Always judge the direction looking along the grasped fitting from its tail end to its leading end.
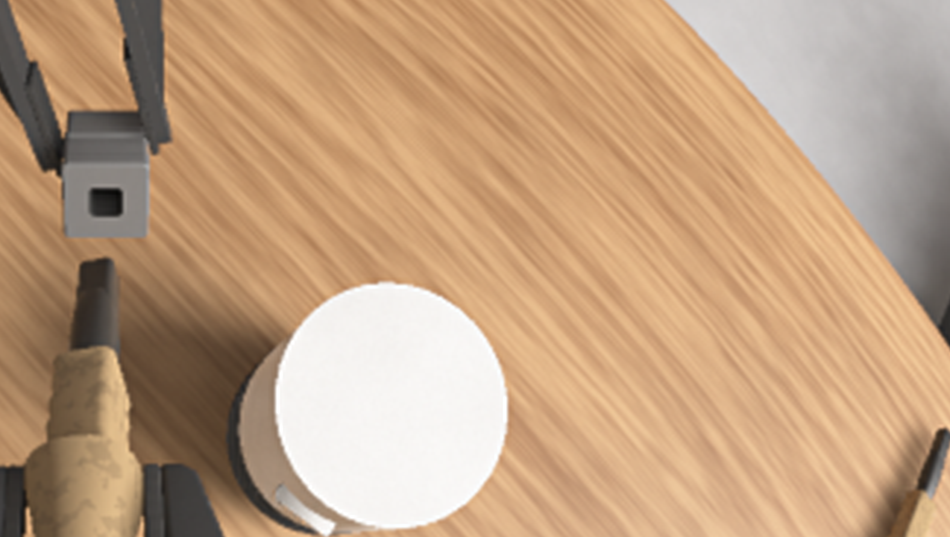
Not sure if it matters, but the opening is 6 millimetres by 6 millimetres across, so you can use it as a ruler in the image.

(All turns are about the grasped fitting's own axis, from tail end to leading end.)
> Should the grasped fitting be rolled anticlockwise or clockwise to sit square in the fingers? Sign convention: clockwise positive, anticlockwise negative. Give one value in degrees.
13
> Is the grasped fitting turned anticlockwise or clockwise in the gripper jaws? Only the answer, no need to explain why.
anticlockwise
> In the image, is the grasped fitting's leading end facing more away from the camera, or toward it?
away
